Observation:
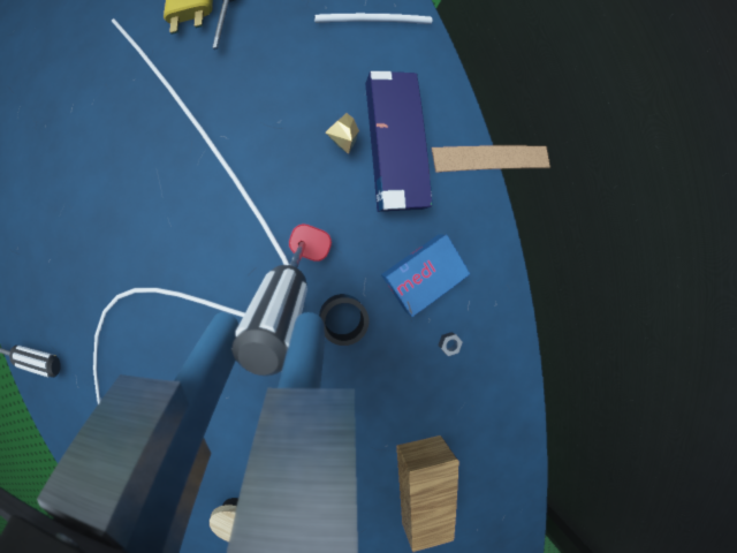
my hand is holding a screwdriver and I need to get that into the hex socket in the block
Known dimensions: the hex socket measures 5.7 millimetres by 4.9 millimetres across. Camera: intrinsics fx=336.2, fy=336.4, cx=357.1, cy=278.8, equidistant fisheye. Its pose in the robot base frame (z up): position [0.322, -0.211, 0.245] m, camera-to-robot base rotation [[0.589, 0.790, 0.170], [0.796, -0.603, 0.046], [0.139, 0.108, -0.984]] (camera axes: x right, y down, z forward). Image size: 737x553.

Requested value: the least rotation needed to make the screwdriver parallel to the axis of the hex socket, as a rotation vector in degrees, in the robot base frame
[-16, -11, 0]
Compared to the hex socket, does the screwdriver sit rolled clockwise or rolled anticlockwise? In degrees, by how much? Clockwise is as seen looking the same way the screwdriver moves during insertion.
Can't tell exactly from this view: somewhere between 3 degrees anticlockwise and 41 degrees anticlockwise. I'd look again from closer, or from another side.
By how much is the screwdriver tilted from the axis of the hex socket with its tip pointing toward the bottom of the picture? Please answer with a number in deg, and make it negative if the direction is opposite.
-18
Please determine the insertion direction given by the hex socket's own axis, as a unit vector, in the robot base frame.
[0.00, 0.00, -1.00]
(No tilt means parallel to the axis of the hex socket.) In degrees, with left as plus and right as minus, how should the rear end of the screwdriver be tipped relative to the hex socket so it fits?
-6°
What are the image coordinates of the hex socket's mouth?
[301, 244]
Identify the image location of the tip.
[302, 245]
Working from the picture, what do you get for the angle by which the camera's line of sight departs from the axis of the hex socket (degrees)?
2
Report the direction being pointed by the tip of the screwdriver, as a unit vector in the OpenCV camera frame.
[-0.02, -0.41, 0.91]
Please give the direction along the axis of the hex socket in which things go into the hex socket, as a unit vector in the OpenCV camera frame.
[-0.14, -0.11, 0.98]
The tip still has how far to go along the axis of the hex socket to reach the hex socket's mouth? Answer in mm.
Unclear when looking along the axis: probably 0 to 18 mm. A look from the side would settle it.
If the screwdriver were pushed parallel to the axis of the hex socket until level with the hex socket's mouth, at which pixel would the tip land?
[302, 244]
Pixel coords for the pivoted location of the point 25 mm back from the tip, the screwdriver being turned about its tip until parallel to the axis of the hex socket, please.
[301, 245]
